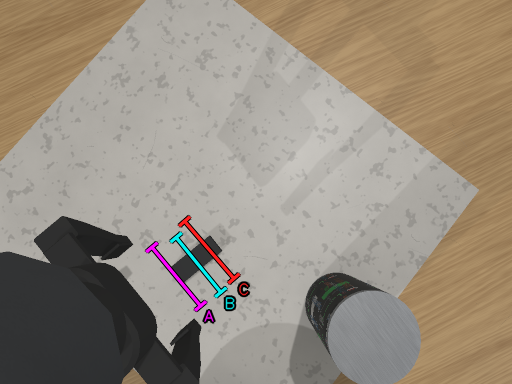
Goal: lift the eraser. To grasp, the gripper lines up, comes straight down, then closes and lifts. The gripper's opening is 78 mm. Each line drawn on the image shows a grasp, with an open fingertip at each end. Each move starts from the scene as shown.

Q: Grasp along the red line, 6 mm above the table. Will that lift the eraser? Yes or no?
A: Yes

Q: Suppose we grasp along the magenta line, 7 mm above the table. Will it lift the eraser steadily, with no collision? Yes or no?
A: Yes
